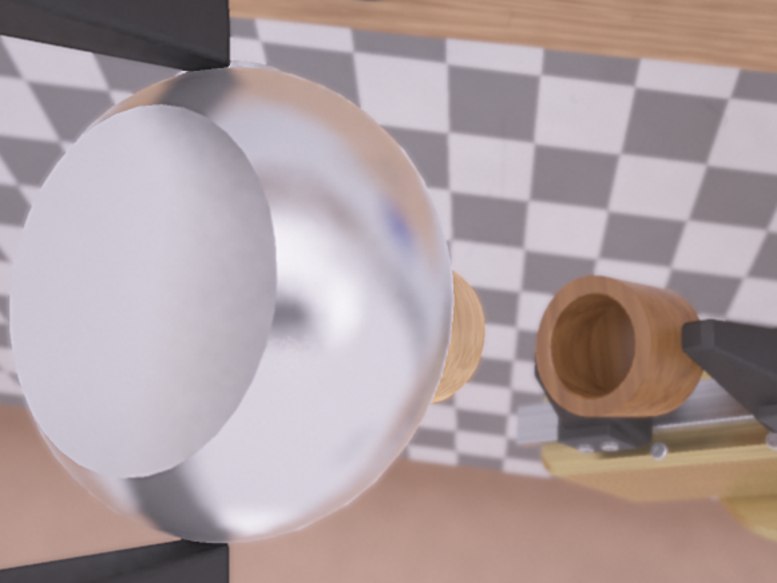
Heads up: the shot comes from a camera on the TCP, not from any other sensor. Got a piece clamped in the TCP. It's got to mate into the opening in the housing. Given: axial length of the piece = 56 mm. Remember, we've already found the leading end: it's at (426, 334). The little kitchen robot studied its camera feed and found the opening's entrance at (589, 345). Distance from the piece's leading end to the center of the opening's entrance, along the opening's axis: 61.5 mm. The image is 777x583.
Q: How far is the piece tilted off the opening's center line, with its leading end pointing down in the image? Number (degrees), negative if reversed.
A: 2
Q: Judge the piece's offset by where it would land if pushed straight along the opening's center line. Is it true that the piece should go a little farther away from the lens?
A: Yes
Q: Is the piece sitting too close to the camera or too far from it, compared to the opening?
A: Too close
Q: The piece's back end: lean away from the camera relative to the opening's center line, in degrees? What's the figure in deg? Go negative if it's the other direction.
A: -16
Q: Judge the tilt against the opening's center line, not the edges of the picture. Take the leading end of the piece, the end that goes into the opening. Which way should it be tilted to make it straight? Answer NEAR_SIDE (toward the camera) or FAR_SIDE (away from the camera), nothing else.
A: NEAR_SIDE
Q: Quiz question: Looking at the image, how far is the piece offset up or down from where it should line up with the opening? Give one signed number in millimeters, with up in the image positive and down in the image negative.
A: -0.8 mm
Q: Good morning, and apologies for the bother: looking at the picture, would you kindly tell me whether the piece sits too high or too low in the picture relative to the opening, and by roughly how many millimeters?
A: Too low, by 0.8 mm
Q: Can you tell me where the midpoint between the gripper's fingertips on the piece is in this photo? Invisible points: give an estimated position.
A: (218, 306)
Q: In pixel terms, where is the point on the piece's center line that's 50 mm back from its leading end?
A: (176, 295)
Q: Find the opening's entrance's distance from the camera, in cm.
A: 19.0 cm
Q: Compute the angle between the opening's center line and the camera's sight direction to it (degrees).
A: 37°
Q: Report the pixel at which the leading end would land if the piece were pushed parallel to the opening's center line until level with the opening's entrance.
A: (640, 353)
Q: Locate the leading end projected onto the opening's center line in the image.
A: (372, 324)
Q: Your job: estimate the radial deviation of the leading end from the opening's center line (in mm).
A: 13.4 mm
